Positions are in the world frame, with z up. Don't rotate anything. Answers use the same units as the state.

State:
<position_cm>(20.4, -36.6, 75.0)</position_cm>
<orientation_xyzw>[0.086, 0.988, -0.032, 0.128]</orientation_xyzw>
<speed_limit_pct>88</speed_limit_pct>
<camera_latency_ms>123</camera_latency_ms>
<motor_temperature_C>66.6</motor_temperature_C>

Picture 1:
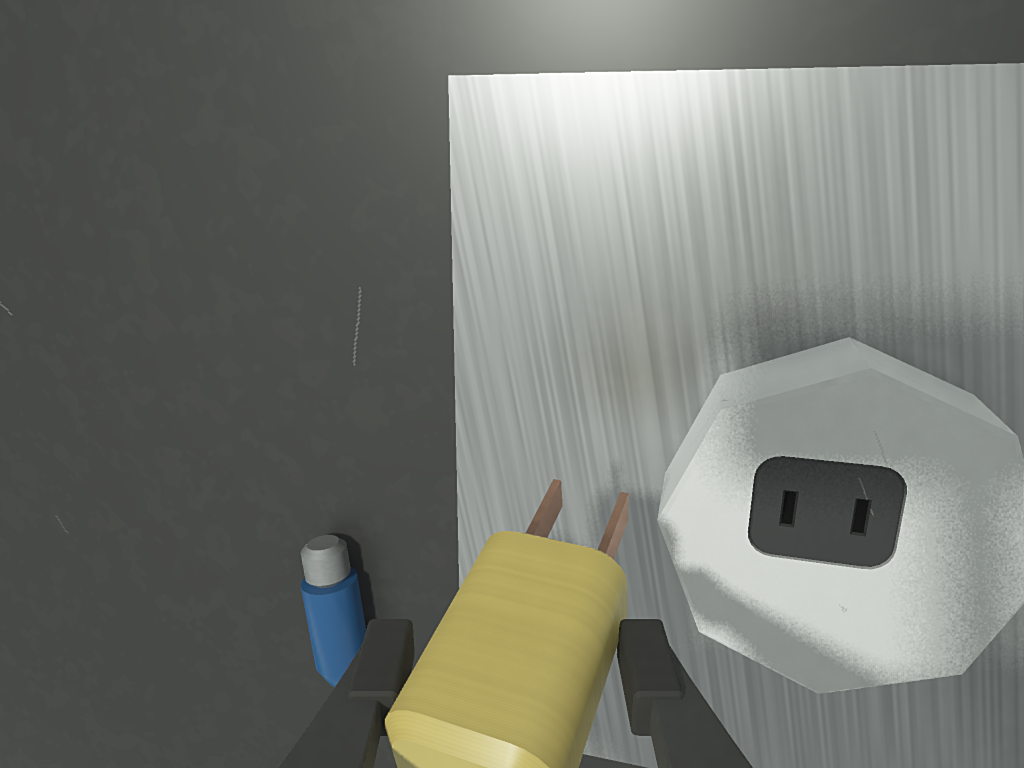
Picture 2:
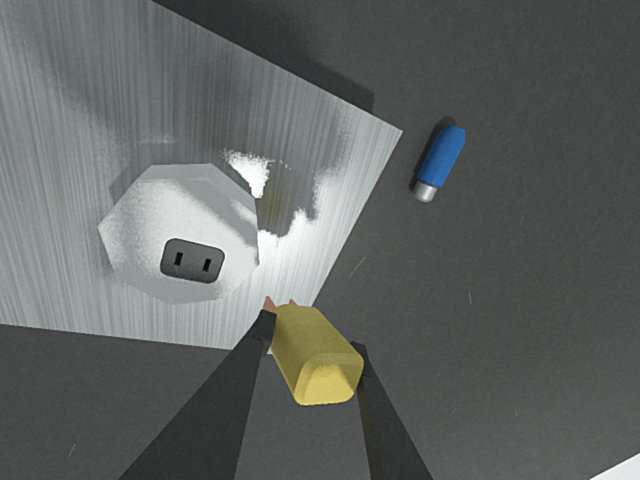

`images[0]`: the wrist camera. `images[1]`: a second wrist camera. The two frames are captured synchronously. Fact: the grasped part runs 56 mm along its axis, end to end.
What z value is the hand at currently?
75.0

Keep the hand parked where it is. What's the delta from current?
(0.0, 0.0, 0.0)

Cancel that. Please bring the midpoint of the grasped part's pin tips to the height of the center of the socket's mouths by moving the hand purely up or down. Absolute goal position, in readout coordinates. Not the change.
(20.4, -36.6, 73.7)

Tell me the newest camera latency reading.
123 ms
